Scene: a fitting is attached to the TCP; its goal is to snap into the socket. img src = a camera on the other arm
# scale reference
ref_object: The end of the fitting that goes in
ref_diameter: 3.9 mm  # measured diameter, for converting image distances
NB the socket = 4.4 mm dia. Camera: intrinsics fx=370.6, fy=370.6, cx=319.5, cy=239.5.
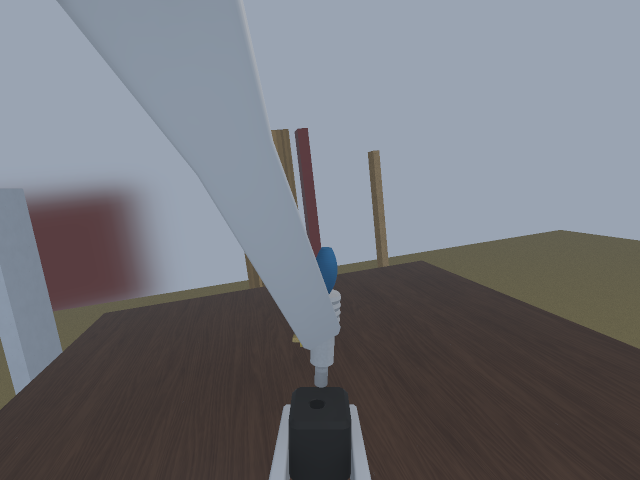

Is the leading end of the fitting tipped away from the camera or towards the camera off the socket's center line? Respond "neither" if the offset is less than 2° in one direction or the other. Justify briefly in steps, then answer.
If it were straight, the fitting would be seen about 59° from end-on
It's seen about 59° from end-on
Its back end leans 59 - 59 = 0°
Answer: neither
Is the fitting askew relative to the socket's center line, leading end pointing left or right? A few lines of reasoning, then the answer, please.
Leading end at (320, 384)
30 mm back along its center line: (324, 287)
If it were straight, that would be at (320, 286)
The difference has a component of 4.0 px right
At about 3.52 px/mm, that's 4.0 / 3.52 = 1.1 mm
Its back end leans asin(1.1 / 30) = 2° that way, so its leading end points left
Answer: left
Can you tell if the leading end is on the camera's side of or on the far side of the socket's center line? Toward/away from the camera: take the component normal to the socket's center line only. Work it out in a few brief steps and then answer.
Leading end at (320, 384), socket at (317, 403)
Gap along the axis ≈ 0.2 mm
Pushed straight in, it lands at (320, 384)
Its miss has a component of 18.9 px away from the camera
Scale that way ≈ 2.0 px/mm
Offset = 18.9 / 2.0 = 9.4 mm
Answer: far side
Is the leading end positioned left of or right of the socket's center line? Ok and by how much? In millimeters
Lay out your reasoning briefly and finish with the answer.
Leading end at (320, 384), socket at (317, 403)
Gap along the axis ≈ 0.2 mm
Pushed straight in, it lands at (320, 384)
Its miss has a component of 3.9 px right
Scale that way ≈ 3.51 px/mm
Offset = 3.9 / 3.51 = 1.1 mm
Answer: 1.1 mm right
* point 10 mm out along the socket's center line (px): (316, 369)
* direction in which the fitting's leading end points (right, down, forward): [-0.04, 0.98, 0.18]
